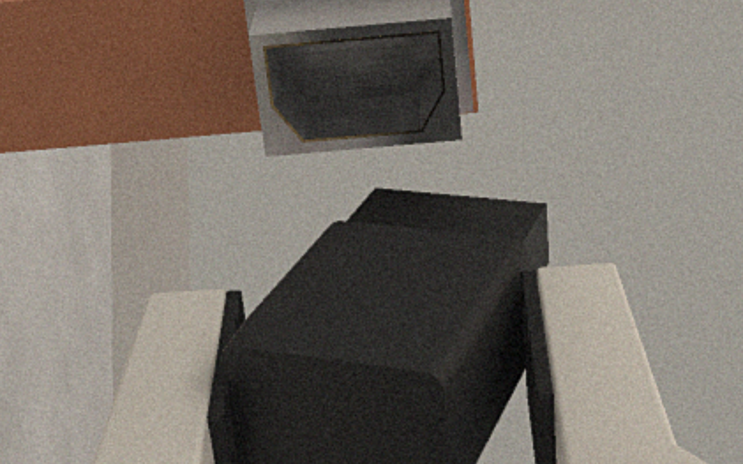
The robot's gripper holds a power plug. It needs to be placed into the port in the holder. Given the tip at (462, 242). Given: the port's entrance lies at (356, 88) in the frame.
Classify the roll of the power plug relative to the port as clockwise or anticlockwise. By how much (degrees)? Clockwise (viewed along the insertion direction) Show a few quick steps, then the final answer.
Across its tip, its midline runs from (379, 234) to (549, 251)
Matched to the port, that would run from (379, 235) to (549, 250)
So it's rolled about 1° clockwise
Answer: 1 degree clockwise

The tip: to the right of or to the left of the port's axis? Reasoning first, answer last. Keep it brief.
Tip at (462, 242), port at (356, 88)
Gap along the axis ≈ 19.3 mm
Pushed straight in, it lands at (457, 174)
Its miss has a component of 100.1 px to the right
Scale that way ≈ 7.32 px/mm
Offset = 100.1 / 7.32 = 13.7 mm
Answer: right

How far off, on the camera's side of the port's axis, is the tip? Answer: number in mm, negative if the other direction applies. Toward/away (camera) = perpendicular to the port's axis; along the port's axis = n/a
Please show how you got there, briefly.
Tip at (462, 242), port at (356, 88)
Gap along the axis ≈ 19.3 mm
Pushed straight in, it lands at (457, 174)
Its miss has a component of 86.2 px further from the camera
Scale that way ≈ 6.67 px/mm
Offset = 86.2 / 6.67 = 12.9 mm
Answer: -12.9

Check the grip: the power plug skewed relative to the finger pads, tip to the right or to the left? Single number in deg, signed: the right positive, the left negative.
20

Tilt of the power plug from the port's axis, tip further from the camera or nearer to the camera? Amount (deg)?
1 degree further

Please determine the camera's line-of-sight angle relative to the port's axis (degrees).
23

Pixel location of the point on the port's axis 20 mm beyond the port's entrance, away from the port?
(352, 152)

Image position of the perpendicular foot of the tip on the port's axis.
(352, 150)
